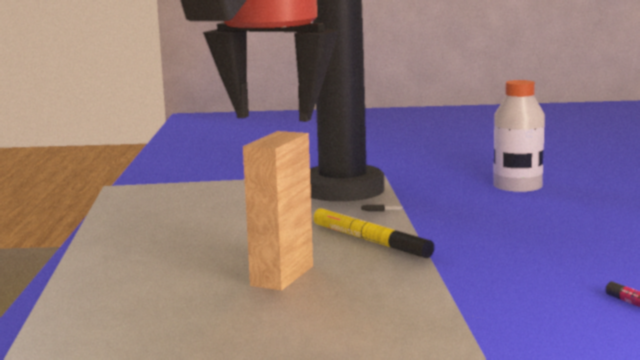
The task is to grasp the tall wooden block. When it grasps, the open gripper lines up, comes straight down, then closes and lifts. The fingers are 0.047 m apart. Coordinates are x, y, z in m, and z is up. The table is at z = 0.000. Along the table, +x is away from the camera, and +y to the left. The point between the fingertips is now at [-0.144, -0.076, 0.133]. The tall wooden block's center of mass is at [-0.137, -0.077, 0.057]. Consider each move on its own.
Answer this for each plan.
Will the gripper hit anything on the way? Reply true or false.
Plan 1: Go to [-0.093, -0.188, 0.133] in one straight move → false
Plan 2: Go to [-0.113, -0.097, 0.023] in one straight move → true
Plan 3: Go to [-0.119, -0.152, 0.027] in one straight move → true
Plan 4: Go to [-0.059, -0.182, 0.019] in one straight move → true
